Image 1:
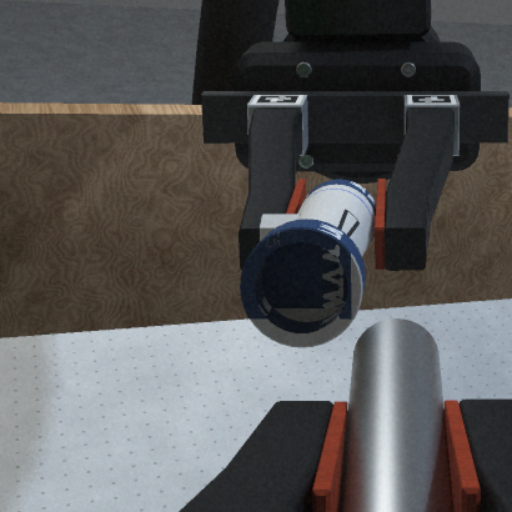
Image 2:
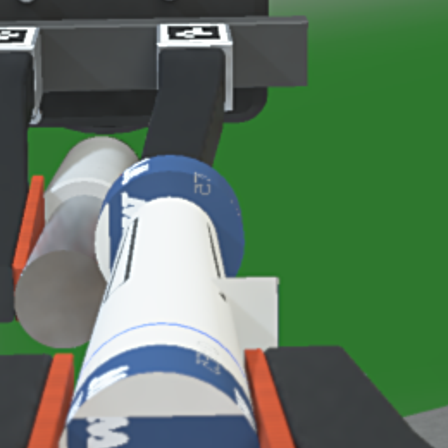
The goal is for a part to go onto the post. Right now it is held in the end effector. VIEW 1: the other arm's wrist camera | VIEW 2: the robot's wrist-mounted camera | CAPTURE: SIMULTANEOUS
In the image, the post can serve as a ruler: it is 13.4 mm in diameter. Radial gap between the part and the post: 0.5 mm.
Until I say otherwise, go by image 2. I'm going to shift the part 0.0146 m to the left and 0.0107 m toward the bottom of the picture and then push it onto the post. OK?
No. Swing the part's rear end 9° toward the top of the picture, pivoting on its leading end. Then make that move, and slide it straight on.
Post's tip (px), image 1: (396, 358)
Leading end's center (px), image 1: (301, 288)
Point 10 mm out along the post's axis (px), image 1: (396, 331)
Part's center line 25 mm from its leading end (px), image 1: (318, 256)
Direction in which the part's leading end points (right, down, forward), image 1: [0.00, 0.09, -1.00]
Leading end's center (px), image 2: (170, 223)
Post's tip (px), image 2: (63, 299)
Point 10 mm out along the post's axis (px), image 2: (58, 315)
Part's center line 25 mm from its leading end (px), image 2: (167, 290)
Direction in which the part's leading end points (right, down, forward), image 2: [-0.01, -0.16, 0.99]
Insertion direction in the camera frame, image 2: [-0.04, 0.00, 1.00]
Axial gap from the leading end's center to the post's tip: 0.0033 m
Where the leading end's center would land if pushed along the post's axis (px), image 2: (170, 220)
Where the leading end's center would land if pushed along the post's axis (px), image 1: (299, 296)
